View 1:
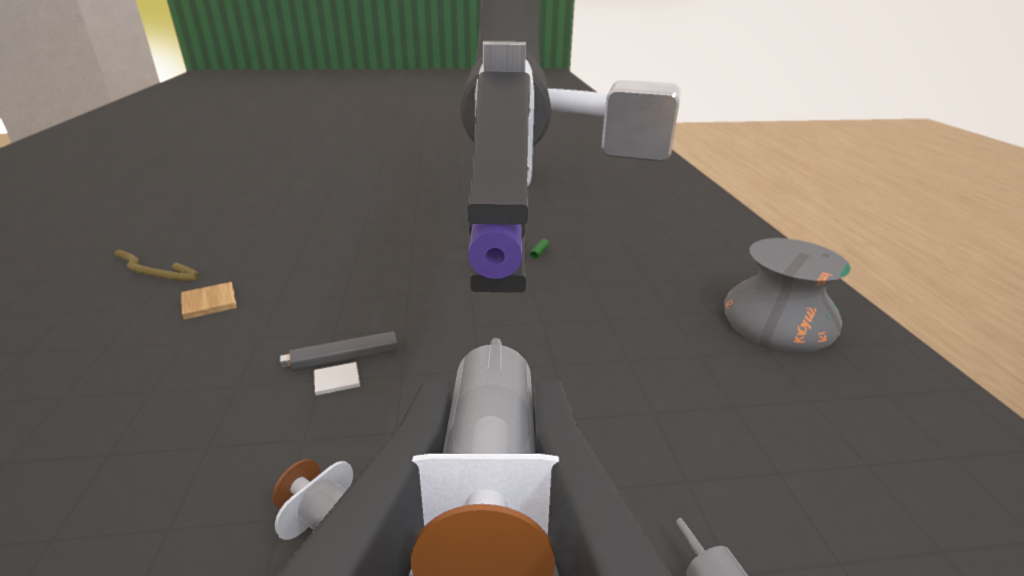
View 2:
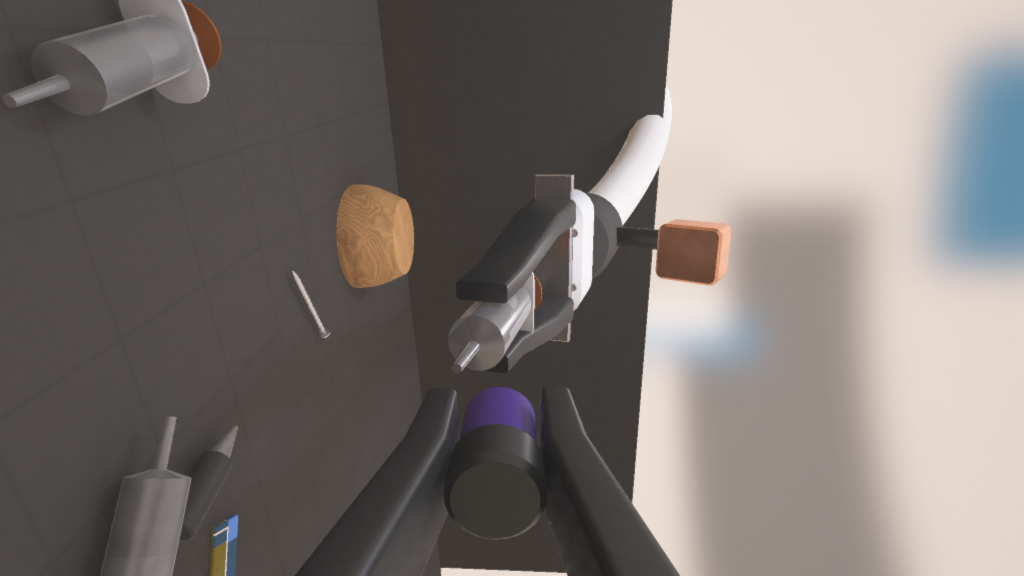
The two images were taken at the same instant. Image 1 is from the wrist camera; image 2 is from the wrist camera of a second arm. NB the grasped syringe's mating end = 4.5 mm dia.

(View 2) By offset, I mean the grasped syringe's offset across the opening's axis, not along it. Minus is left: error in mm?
-15.4 mm
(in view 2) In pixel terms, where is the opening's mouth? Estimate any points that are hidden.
(499, 419)
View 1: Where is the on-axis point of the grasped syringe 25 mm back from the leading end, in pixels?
(493, 381)
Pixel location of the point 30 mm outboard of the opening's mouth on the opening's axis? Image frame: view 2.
(502, 373)
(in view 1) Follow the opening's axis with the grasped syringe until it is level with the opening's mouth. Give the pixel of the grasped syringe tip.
(498, 290)
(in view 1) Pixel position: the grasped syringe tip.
(496, 342)
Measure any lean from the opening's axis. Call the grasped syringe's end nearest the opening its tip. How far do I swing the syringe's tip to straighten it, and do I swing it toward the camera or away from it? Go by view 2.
3°, toward the camera
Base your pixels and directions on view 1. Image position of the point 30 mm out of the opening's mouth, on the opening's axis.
(492, 303)
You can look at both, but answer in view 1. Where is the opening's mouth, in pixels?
(495, 256)
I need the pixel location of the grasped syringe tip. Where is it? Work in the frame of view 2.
(456, 368)
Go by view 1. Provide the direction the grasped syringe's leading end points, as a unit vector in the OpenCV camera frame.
[0.00, -0.37, 0.93]
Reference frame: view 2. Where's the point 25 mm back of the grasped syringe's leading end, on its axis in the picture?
(477, 341)
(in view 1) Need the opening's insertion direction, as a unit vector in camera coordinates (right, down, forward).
[0.01, -0.56, 0.83]
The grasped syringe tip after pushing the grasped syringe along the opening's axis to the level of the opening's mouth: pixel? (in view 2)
(444, 416)
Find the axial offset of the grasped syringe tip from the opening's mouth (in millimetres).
31.6 mm
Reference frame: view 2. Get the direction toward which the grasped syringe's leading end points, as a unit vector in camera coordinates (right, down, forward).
[-0.23, 0.28, -0.93]
